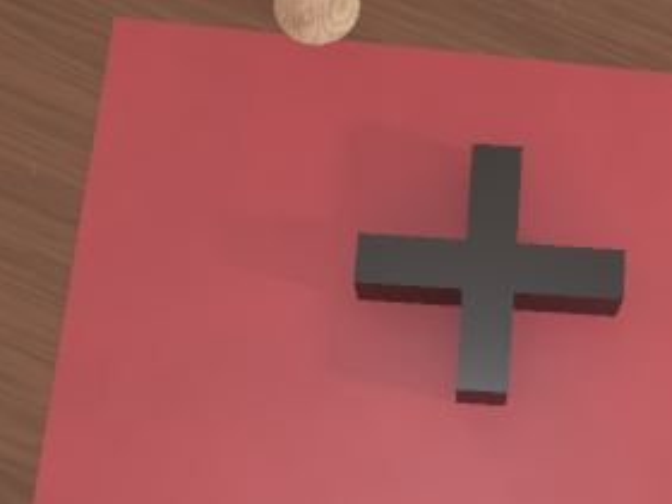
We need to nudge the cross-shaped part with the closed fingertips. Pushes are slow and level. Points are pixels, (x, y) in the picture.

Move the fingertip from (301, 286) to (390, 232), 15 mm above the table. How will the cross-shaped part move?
It slides, and turns clockwise by about 15° (seen from above).
